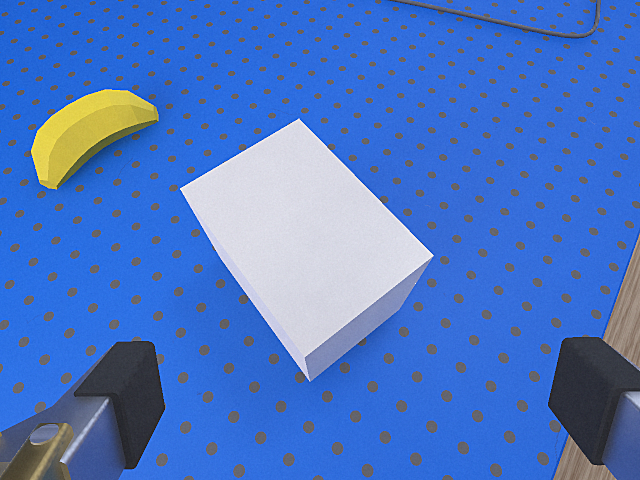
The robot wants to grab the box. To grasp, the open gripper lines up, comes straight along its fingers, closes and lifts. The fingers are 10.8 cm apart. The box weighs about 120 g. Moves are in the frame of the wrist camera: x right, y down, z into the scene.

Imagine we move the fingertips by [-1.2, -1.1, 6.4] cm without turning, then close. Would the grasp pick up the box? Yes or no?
No

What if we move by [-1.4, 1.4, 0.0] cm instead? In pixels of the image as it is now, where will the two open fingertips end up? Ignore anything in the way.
[110, 428] and [503, 424]

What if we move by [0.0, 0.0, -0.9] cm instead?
[146, 388] and [573, 384]

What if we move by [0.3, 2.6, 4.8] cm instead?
[218, 400] and [490, 398]

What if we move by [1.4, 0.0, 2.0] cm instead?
[227, 355] and [558, 352]

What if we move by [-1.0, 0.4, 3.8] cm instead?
[174, 353] and [466, 350]

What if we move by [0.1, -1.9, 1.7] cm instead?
[184, 297] and [524, 294]

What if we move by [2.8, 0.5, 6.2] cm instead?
[283, 339] and [533, 337]

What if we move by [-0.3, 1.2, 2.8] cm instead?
[184, 384] and [497, 381]
